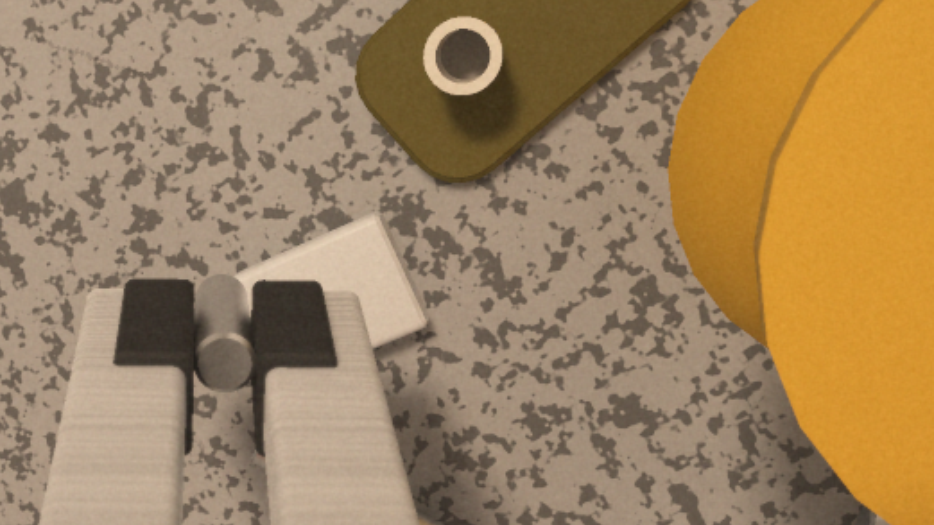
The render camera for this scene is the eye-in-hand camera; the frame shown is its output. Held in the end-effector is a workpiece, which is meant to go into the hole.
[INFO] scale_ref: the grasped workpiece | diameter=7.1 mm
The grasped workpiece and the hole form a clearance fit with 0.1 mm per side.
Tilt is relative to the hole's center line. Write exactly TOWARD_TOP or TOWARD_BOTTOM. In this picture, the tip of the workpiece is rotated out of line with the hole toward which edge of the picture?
TOWARD_TOP

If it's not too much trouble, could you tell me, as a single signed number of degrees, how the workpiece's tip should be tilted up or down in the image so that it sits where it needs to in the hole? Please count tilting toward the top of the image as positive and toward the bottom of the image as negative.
-2°

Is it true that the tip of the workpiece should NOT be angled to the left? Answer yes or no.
yes

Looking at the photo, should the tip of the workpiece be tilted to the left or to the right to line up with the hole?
To the right.

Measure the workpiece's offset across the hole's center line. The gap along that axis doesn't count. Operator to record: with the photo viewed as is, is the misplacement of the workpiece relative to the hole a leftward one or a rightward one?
Leftward

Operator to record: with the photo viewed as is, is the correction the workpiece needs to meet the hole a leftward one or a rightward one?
Rightward

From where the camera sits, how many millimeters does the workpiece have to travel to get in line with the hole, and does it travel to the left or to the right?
30.2 mm, to the right

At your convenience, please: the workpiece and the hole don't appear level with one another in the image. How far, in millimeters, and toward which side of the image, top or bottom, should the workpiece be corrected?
Toward the top, 32.1 mm

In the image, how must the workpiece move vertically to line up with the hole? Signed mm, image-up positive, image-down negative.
+32.1 mm
